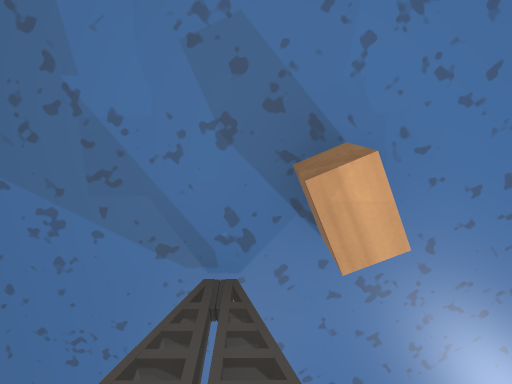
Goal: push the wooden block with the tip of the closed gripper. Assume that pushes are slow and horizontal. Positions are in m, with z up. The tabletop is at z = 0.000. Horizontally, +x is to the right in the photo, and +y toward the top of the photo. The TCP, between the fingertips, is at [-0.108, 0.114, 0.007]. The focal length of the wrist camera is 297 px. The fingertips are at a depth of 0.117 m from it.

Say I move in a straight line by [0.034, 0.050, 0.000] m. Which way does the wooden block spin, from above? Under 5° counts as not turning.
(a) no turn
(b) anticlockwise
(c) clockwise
c

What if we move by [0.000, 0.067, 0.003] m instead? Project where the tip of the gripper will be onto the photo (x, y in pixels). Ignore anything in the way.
[213, 107]
